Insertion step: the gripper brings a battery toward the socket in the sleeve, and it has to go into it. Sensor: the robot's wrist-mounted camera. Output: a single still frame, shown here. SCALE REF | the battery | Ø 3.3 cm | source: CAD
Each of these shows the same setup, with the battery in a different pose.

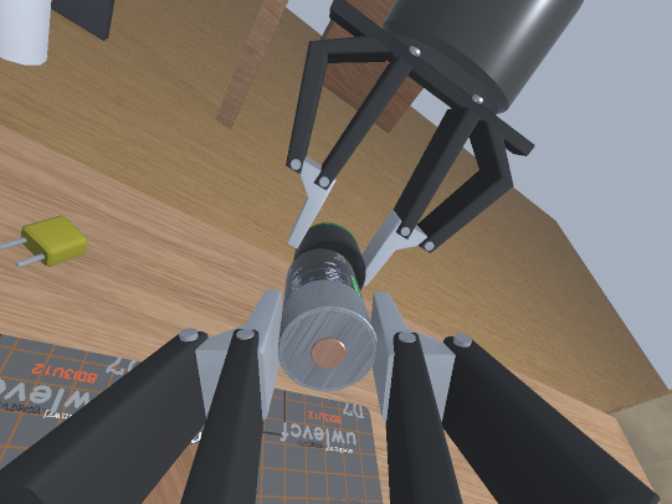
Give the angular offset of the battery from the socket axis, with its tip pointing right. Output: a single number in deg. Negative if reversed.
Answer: -2
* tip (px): [320, 281]
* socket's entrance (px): [328, 274]

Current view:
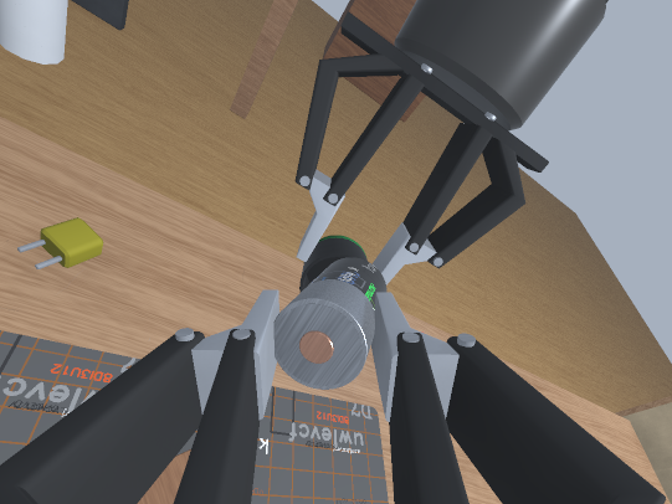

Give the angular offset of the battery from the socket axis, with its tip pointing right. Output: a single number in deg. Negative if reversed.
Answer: 14
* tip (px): [352, 290]
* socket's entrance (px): [336, 289]

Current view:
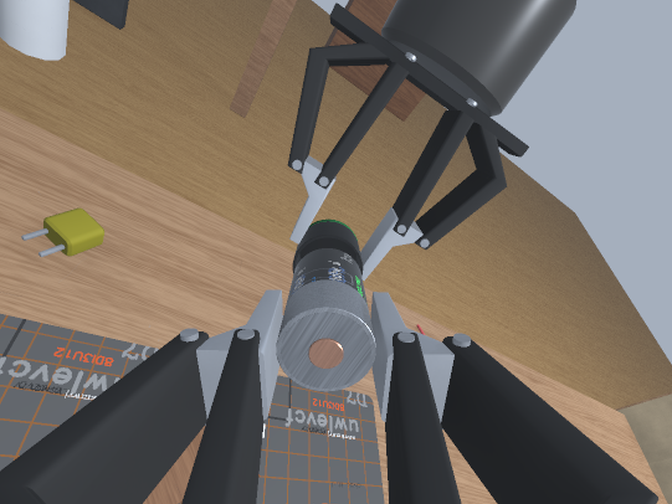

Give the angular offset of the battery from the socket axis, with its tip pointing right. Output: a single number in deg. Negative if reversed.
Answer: 0
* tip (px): [327, 280]
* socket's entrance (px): [327, 269]

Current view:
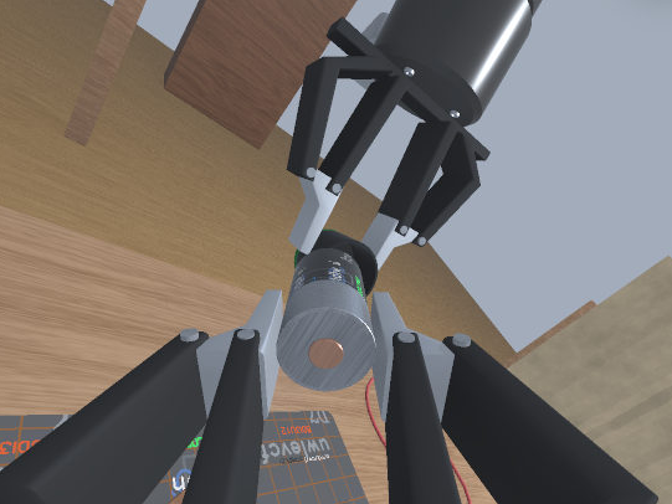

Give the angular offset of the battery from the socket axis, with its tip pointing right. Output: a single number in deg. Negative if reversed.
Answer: 22
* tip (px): [327, 280]
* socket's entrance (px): [346, 275]

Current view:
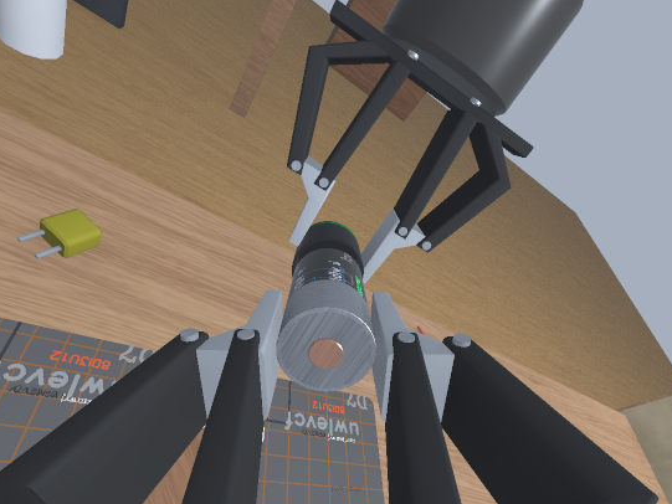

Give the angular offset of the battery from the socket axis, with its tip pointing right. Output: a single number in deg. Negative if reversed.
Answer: 0
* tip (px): [327, 280]
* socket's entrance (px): [327, 272]

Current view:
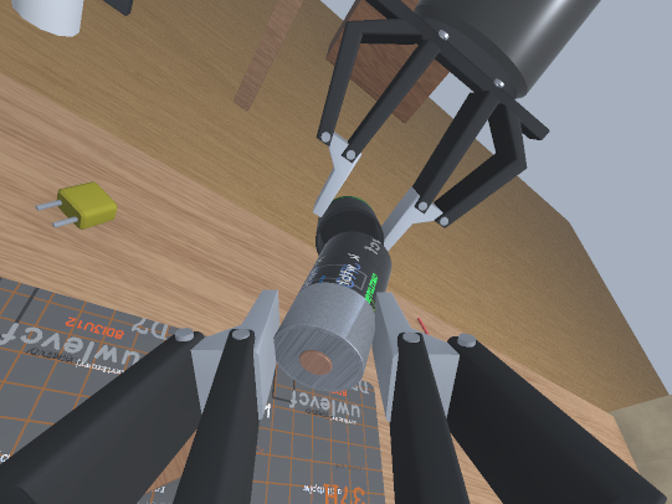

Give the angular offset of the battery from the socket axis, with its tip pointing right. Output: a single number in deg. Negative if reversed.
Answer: 18
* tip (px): [356, 262]
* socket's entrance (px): [349, 242]

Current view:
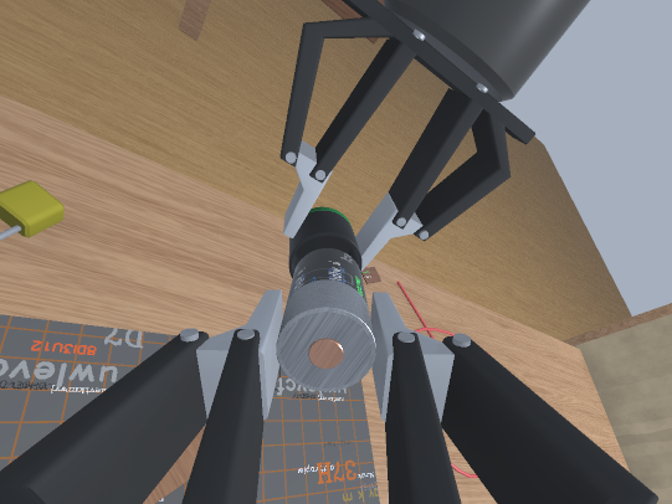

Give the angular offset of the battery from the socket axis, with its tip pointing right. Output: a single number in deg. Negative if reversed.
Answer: 4
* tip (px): [327, 280]
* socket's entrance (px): [325, 266]

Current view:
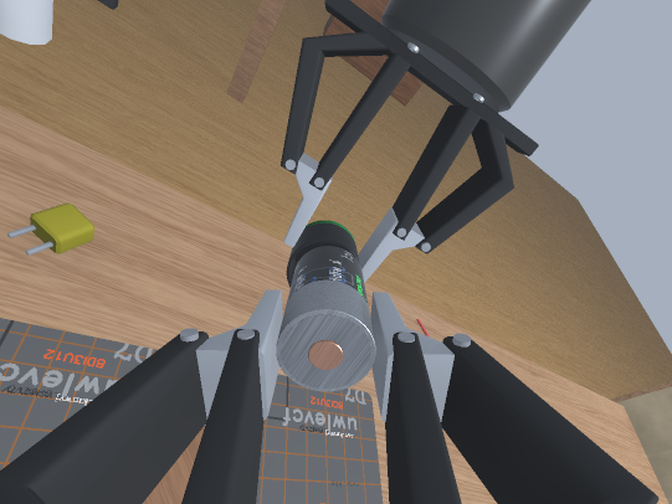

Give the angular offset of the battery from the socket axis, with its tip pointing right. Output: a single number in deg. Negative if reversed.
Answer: 0
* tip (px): [328, 278]
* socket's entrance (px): [323, 275]
